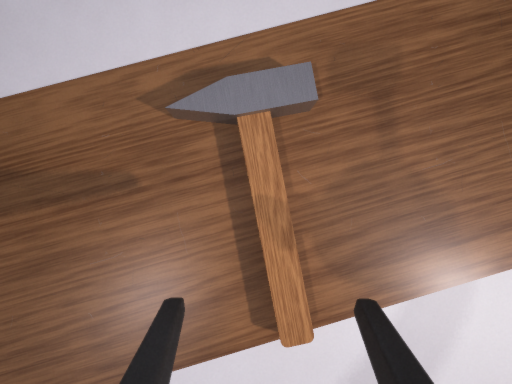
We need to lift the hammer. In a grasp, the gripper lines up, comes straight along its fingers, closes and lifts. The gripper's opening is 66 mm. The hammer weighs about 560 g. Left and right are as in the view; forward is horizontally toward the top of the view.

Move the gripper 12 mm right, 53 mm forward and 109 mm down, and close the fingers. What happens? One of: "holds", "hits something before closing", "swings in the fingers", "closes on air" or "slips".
swings in the fingers

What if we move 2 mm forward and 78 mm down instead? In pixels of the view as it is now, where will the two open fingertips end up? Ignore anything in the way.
(210, 255) and (310, 256)

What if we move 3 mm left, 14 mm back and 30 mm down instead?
(192, 309) and (326, 310)

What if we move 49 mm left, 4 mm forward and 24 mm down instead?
(88, 278) and (231, 279)

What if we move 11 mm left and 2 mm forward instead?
(155, 299) and (326, 300)

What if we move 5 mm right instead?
(197, 303) and (367, 304)

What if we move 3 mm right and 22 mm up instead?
(176, 332) and (391, 333)

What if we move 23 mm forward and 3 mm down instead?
(186, 243) and (351, 245)
